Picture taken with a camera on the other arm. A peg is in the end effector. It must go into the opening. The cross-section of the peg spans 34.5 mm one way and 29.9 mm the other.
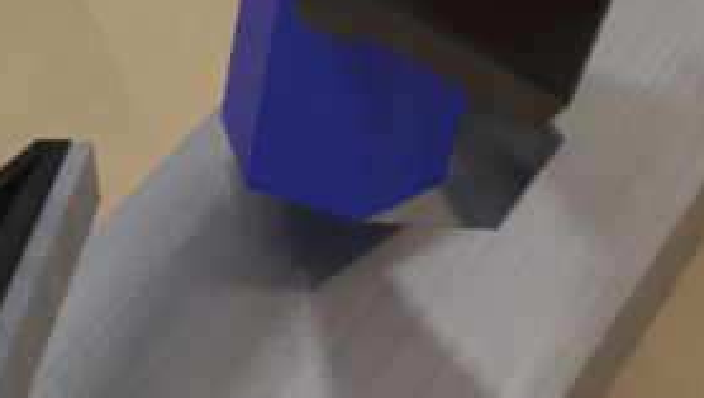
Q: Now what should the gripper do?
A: Tilt the peg's top 10.2° left and 17.4° towards the camera, pivoting on its tip. Roll it 11.0° counterclockwise, as seen from its top. Shift the peg 15.4 mm right and 10.4 mm away from the camera. Then guide it straight in.
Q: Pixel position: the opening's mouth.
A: [432, 132]
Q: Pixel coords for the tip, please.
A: [330, 154]
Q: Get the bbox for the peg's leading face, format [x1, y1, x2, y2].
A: [229, 97, 432, 218]
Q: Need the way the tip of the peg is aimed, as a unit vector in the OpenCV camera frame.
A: [-0.22, 0.84, 0.49]
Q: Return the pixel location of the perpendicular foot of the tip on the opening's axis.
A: [434, 102]
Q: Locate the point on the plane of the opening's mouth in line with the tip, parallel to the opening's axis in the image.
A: [331, 183]
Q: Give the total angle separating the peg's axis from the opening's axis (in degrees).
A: 20.1°
